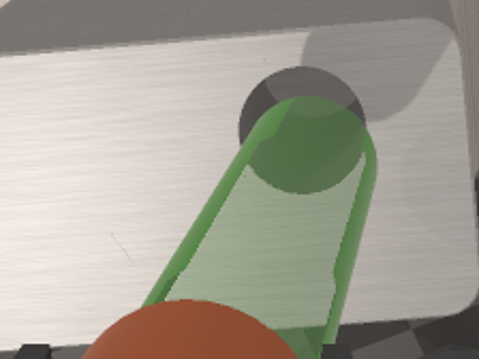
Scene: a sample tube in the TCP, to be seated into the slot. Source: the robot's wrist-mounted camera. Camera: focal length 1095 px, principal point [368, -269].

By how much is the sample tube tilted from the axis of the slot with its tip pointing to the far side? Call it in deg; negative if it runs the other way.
1
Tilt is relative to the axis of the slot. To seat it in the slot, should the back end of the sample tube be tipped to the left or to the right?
right
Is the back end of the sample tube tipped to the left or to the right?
left
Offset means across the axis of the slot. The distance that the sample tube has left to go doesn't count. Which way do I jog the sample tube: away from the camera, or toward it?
away
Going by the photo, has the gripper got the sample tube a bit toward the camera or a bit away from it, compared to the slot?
A bit toward the camera, 3 mm.
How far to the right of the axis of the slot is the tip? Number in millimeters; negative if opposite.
2
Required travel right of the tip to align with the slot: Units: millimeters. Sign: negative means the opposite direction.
-2
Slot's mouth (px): [302, 130]
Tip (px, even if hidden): [311, 161]
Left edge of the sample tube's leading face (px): [253, 148]
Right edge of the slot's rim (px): [365, 141]
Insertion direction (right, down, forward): [0.01, 0.00, 1.00]
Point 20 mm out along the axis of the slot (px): [292, 180]
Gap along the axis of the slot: 18 mm
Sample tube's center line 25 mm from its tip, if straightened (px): [299, 240]
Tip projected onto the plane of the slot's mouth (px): [318, 117]
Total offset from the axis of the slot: 3 mm
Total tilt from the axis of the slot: 6°
